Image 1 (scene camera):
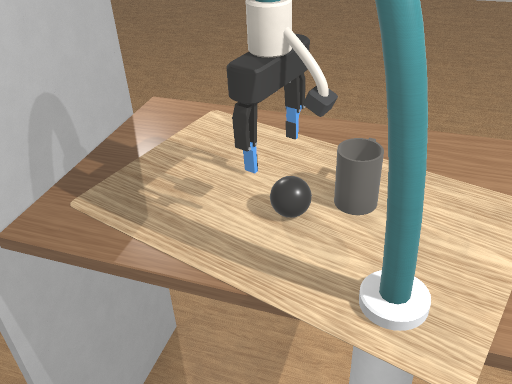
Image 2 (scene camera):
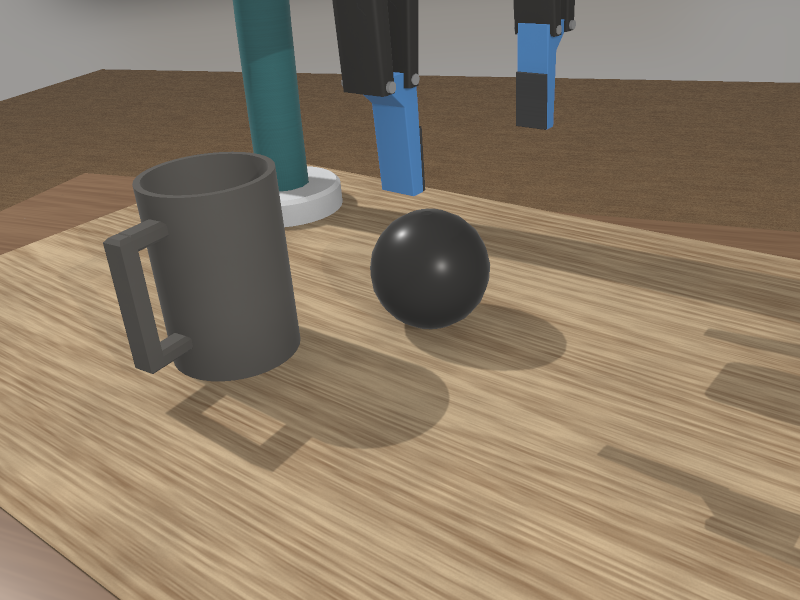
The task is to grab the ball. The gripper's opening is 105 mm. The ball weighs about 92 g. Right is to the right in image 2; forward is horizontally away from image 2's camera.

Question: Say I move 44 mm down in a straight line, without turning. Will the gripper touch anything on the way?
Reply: No
